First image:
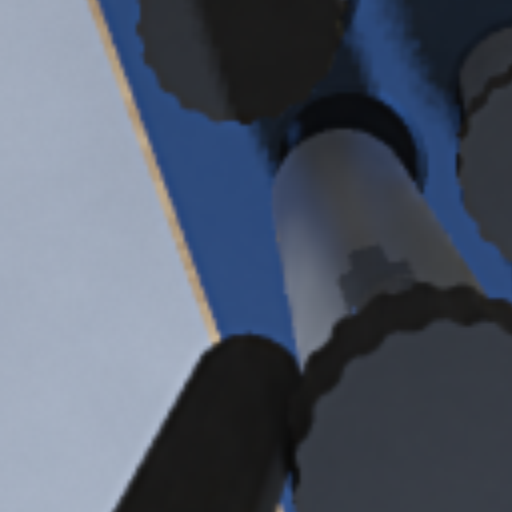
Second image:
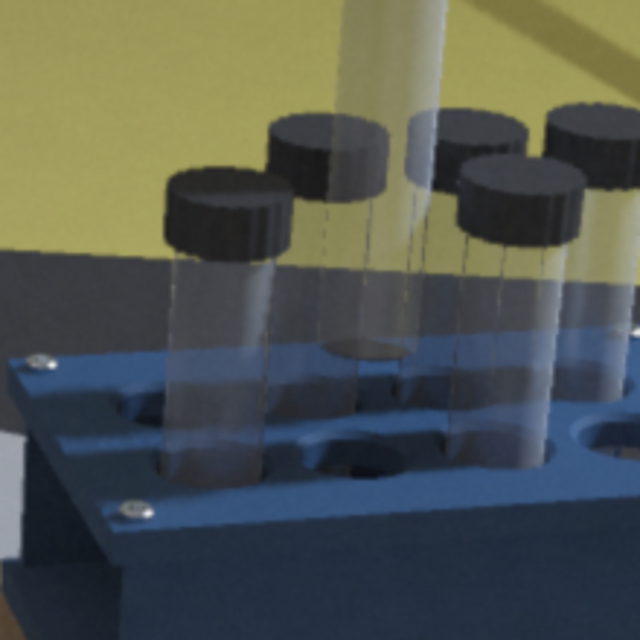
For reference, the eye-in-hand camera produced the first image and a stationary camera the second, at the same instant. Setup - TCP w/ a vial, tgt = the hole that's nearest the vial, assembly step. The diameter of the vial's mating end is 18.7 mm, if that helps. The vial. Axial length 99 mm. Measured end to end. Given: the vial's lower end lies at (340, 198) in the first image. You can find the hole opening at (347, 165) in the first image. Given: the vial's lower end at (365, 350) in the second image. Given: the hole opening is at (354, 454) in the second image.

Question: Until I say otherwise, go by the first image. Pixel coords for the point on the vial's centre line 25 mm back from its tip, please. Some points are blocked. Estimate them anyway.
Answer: (357, 242)
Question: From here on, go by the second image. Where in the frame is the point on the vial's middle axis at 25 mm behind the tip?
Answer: (376, 219)
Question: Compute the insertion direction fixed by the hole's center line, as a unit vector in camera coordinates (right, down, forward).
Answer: [-0.05, 0.91, 0.41]
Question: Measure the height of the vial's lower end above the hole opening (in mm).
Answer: 21.2
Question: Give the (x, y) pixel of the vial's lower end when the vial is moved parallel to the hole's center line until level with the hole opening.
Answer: (356, 454)
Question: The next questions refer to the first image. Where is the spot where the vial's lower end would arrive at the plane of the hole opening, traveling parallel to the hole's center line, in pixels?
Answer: (347, 167)
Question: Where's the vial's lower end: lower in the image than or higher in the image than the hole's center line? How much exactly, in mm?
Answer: 0.4 mm lower
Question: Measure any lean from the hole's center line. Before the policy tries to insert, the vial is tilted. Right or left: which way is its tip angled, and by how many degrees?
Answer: Left, 8 degrees
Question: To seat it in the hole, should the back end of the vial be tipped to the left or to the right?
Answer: left
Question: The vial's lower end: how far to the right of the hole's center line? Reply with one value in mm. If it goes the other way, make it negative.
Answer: 0.0
